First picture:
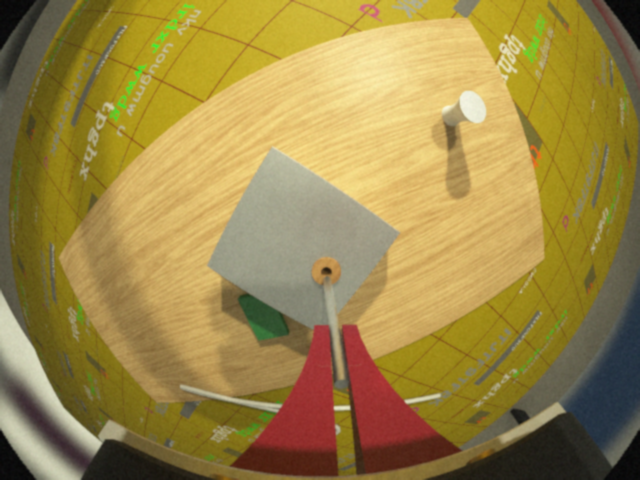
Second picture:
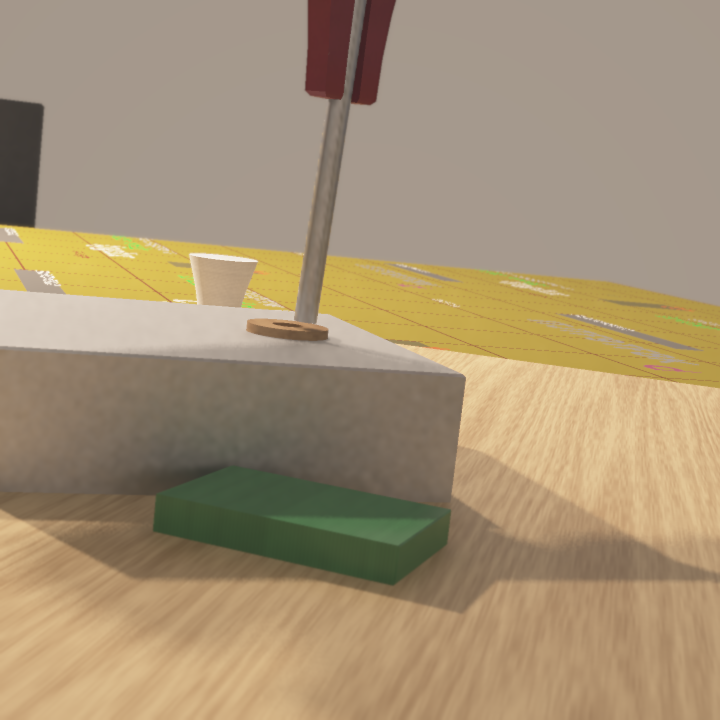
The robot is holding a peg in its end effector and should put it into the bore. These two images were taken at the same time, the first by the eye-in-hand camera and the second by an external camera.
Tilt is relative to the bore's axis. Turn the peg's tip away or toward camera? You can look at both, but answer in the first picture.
away
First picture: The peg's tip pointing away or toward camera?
toward
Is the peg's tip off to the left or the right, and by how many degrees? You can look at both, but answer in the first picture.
The left, 2°
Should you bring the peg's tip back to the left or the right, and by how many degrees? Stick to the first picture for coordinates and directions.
The right, 2°
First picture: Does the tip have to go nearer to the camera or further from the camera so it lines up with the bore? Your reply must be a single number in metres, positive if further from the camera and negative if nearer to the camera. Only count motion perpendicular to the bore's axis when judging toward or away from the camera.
-0.004
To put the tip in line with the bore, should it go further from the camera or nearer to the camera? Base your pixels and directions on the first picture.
nearer
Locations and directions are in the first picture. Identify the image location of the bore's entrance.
(326, 272)
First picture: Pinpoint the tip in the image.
(327, 279)
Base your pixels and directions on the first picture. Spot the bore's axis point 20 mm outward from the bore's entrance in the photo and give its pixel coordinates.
(327, 290)
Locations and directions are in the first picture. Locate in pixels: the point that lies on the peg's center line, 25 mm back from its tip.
(330, 306)
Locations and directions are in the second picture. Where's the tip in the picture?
(305, 321)
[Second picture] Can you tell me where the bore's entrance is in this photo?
(287, 324)
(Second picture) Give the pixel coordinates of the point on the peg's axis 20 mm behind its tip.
(322, 212)
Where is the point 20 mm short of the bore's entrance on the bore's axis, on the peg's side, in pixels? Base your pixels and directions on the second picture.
(299, 216)
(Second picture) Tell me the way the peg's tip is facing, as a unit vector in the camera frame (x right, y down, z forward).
[-0.16, 0.98, 0.13]
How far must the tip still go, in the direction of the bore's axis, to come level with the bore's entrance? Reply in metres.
0.001 m
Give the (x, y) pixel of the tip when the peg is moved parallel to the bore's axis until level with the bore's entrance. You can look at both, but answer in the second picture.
(304, 328)
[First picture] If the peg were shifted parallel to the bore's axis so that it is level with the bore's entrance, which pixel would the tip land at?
(326, 278)
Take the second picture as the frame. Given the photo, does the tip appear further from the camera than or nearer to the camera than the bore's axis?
nearer
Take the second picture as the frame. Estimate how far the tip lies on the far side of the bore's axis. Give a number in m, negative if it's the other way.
-0.002
